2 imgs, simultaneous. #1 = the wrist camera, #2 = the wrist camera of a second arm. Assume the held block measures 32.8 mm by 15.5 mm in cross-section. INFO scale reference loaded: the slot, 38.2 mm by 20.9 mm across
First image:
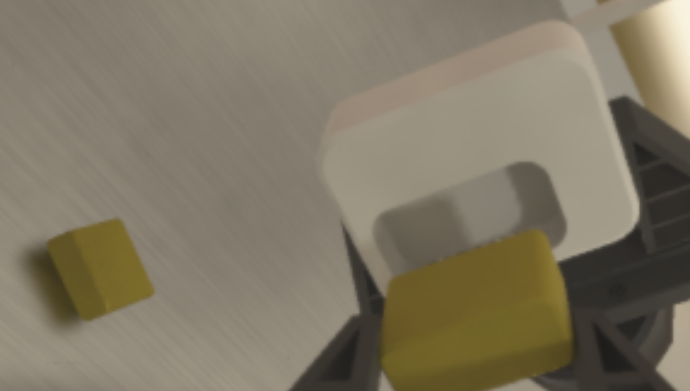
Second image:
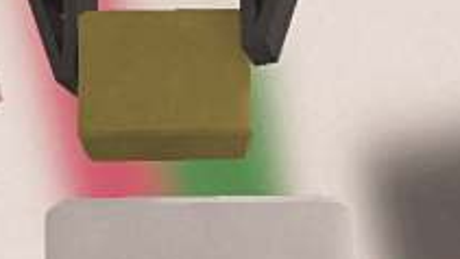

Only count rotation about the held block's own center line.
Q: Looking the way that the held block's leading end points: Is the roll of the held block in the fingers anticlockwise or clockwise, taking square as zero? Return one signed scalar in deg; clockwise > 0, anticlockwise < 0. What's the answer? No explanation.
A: -20
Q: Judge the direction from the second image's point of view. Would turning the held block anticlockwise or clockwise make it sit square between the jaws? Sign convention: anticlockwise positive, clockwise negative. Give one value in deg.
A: +20
